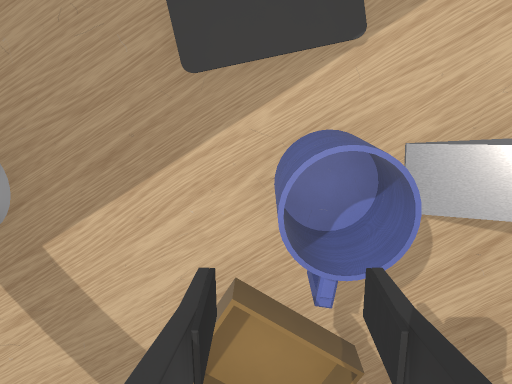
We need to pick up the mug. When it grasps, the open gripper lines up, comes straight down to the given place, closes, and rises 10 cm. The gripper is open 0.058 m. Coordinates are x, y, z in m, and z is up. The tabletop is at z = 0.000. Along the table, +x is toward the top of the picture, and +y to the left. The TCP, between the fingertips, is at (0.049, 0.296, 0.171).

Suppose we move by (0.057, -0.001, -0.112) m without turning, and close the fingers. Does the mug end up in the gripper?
No.

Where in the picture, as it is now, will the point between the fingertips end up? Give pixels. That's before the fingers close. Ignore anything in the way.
(282, 120)

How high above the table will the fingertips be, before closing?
0.059 m
